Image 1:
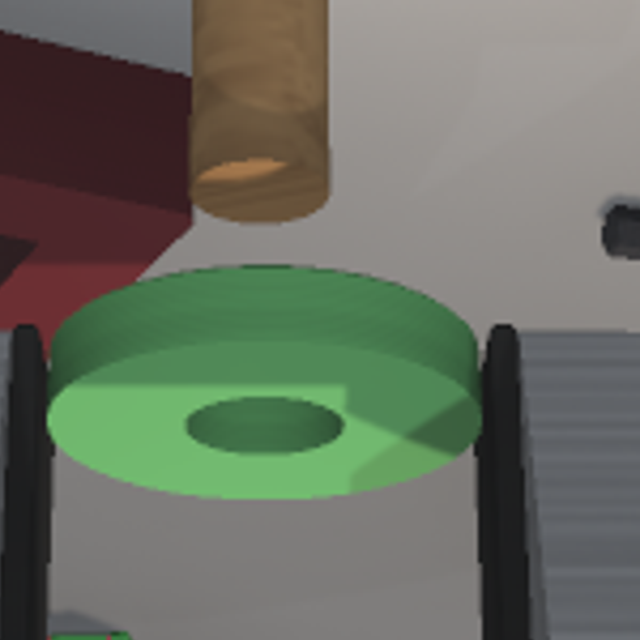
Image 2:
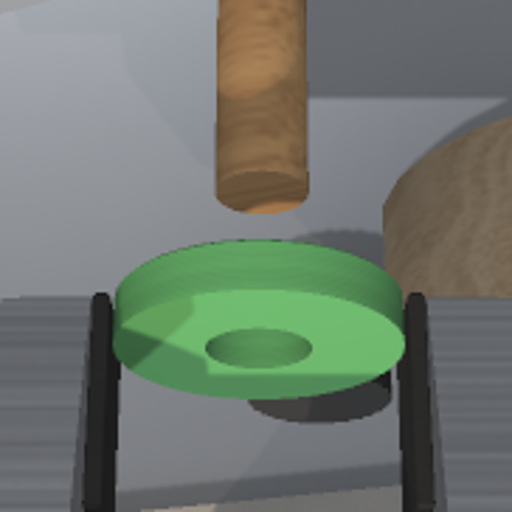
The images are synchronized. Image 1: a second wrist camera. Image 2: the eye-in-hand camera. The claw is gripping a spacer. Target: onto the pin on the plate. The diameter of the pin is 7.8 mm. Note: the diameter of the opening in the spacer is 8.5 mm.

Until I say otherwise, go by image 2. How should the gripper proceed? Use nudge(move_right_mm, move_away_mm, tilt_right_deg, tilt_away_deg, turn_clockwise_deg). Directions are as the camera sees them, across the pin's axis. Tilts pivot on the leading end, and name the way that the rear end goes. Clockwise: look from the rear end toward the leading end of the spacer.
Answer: nudge(0.3, 0.0, 0, 0, 0)
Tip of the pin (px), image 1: (259, 193)
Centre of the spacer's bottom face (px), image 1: (264, 353)
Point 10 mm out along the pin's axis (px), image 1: (259, 359)
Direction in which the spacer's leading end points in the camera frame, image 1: [0.00, -0.91, 0.42]
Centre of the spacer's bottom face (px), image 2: (258, 300)
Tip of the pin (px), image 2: (261, 193)
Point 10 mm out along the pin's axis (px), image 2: (262, 304)
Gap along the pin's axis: 9.7 mm
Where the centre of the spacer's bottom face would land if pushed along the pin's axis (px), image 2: (258, 193)
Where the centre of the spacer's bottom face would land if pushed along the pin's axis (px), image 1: (264, 193)
